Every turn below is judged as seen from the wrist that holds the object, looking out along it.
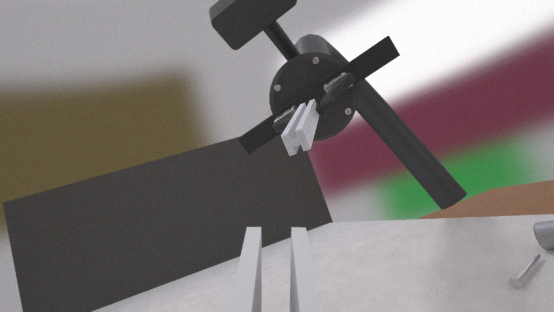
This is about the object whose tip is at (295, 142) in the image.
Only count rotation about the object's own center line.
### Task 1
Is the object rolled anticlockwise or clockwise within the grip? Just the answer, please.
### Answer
Anticlockwise
